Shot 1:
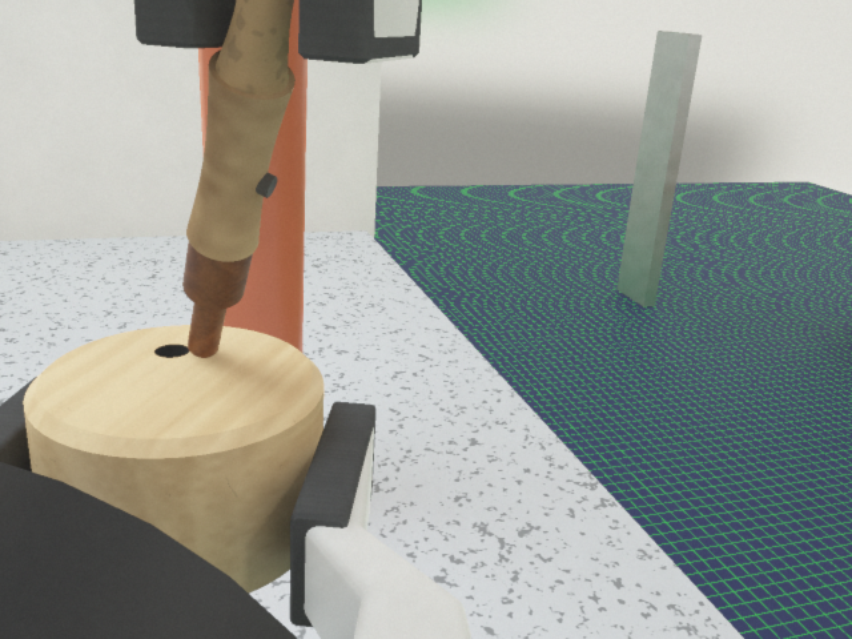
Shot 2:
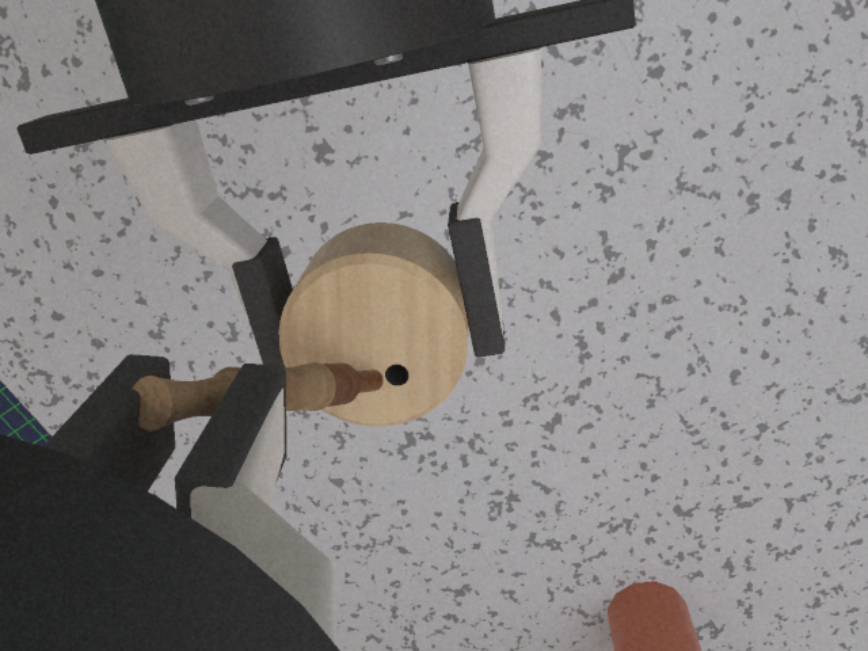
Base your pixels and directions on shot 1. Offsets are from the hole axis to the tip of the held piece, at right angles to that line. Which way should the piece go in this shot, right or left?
It should go left.
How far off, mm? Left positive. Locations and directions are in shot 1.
-4.3 mm
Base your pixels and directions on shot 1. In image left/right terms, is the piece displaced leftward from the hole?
No
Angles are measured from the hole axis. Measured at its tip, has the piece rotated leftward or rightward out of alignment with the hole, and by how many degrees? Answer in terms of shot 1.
Leftward, 7°
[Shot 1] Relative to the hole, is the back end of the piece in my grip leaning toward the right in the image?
Yes
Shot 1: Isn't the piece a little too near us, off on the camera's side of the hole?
Yes
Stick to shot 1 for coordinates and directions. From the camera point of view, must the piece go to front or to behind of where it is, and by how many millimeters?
To behind, 1.8 mm
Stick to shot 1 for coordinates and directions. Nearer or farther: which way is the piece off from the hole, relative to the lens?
Nearer
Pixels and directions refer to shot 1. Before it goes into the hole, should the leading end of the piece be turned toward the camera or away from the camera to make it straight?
toward
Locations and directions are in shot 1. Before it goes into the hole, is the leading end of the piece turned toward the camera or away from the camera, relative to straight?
away
